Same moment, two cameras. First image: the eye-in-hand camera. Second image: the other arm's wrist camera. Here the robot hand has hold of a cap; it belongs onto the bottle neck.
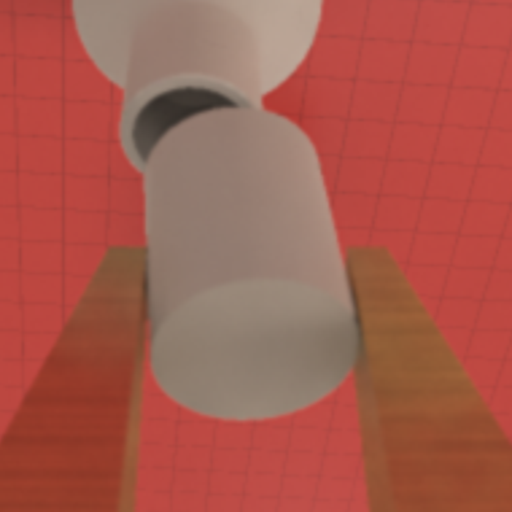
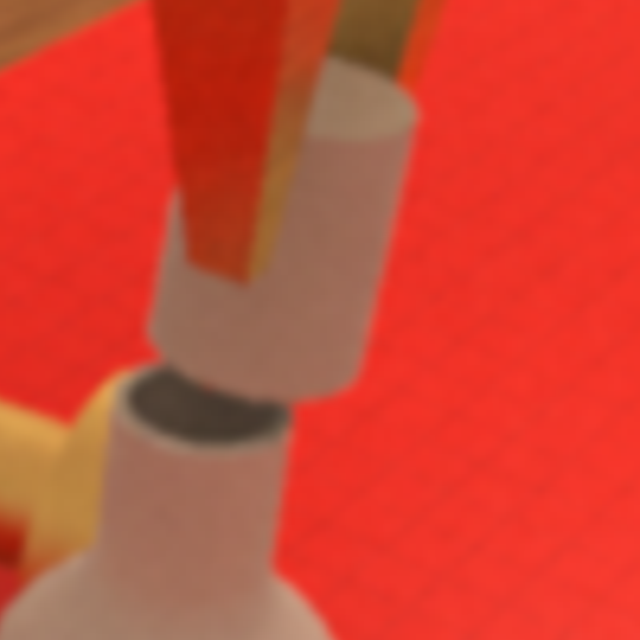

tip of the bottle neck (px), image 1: (191, 135)
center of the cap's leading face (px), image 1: (231, 175)
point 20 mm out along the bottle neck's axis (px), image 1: (187, 242)
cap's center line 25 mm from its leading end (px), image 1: (252, 330)
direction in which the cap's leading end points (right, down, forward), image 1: [-0.08, -0.58, 0.81]
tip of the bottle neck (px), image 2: (203, 404)
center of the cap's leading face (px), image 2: (254, 349)
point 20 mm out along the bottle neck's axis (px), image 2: (225, 227)
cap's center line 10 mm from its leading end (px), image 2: (272, 260)
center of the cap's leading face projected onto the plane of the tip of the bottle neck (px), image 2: (248, 391)
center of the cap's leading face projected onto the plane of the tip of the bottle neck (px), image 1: (231, 151)
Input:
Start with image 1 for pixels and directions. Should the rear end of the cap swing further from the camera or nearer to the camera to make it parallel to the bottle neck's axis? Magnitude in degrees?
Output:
nearer, 2°
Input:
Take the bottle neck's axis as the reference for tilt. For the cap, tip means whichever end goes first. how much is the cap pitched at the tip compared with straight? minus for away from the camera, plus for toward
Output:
+2°
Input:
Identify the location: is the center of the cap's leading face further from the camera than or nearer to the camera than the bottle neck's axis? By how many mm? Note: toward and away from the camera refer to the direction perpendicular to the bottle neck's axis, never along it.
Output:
further, 2.4 mm
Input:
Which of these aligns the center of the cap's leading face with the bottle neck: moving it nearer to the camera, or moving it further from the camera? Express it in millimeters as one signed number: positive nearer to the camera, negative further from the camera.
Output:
2.4
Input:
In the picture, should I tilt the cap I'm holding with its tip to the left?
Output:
No
